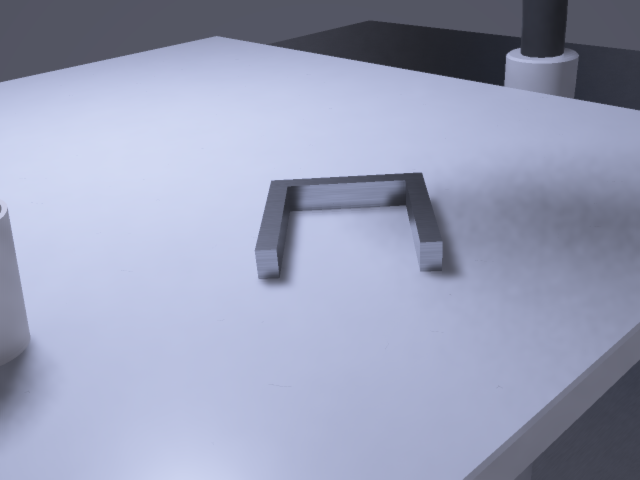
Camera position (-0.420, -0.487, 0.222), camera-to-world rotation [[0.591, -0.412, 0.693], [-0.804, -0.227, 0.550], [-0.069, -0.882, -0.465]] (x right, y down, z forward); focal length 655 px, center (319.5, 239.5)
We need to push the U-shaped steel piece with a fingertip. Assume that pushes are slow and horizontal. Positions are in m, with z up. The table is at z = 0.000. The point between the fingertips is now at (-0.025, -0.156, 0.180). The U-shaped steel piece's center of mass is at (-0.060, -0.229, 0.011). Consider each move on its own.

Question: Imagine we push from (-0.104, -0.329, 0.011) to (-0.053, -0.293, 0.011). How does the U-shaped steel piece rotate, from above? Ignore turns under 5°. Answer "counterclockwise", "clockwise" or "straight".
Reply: counterclockwise

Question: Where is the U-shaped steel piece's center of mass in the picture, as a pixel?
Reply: (347, 212)

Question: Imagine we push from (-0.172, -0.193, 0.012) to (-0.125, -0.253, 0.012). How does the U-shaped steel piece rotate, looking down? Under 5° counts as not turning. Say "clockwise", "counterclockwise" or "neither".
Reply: counterclockwise

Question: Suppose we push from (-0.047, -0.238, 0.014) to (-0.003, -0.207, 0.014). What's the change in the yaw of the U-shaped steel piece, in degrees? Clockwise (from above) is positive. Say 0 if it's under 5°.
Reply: -13

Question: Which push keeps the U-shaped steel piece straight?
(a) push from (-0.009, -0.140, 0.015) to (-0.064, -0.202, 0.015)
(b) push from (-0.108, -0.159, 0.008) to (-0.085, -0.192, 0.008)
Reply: (b)
